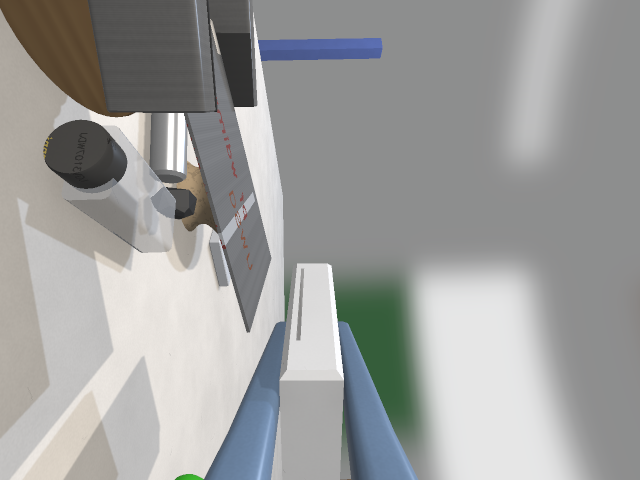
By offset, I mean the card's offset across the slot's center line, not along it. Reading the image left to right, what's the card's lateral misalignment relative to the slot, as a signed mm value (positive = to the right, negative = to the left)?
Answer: -13.8 mm
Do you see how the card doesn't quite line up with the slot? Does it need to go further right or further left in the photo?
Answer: It needs to go further right.
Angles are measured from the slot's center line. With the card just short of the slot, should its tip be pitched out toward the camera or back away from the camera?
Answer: Back away from the camera
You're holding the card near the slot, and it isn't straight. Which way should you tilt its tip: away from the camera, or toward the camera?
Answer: away
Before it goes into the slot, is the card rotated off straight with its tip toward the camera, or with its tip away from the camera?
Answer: It's rotated with its tip toward the camera.
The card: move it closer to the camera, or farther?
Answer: Farther
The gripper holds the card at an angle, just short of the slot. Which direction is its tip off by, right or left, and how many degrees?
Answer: Right, 11 degrees
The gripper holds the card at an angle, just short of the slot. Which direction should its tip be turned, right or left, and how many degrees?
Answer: Left, 11 degrees
